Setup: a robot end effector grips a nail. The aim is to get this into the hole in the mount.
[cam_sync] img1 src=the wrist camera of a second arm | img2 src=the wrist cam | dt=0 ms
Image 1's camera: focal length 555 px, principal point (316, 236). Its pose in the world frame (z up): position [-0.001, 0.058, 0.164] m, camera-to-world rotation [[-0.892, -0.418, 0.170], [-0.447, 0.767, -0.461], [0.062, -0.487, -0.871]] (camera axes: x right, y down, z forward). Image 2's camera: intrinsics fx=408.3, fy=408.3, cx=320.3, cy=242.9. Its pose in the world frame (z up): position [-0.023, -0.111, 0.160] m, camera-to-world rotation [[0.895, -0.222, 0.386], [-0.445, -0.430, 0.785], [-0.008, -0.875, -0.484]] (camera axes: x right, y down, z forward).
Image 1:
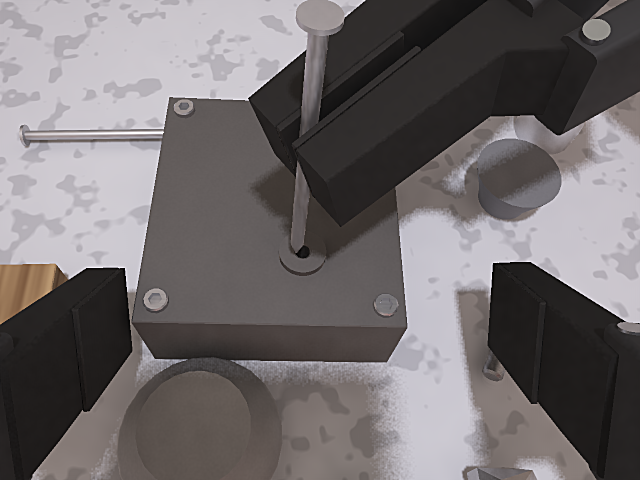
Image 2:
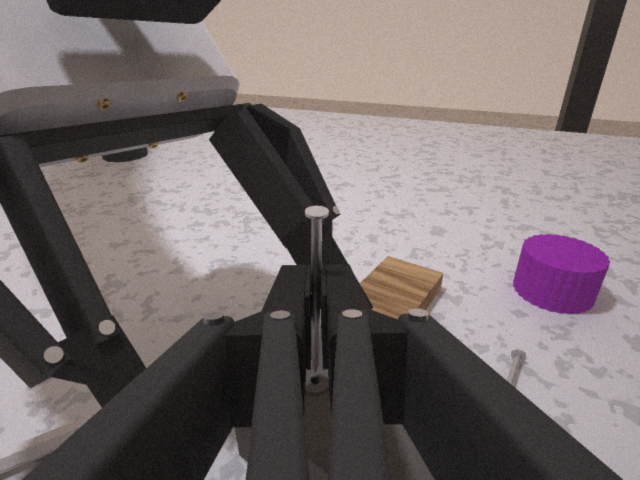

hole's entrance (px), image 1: (302, 251)
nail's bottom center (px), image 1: (296, 252)
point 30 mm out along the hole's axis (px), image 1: (308, 187)
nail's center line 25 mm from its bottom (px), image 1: (301, 196)
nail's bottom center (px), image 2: (315, 372)
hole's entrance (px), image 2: (315, 379)
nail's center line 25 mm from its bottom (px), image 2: (315, 325)
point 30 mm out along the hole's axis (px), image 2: (314, 320)
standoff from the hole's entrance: 2 mm
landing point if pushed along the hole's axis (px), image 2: (315, 375)
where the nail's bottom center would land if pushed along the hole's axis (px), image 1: (295, 255)
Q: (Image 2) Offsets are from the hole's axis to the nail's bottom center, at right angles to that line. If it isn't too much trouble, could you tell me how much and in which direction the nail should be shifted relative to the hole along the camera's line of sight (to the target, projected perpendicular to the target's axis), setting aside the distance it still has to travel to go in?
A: 2 mm toward the camera
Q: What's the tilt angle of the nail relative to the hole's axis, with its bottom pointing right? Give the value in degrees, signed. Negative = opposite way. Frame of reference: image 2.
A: -1.2
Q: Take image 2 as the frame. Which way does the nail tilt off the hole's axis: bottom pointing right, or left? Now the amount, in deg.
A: 1.2 deg left
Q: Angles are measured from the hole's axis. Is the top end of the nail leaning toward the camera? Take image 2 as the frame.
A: Yes
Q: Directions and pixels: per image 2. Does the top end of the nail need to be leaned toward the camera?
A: No
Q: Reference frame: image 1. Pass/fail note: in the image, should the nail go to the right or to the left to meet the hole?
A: To the right
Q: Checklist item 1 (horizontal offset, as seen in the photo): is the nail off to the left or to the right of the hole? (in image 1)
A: Left
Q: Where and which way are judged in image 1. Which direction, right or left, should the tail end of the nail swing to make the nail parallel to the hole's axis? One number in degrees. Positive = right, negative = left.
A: -1.0
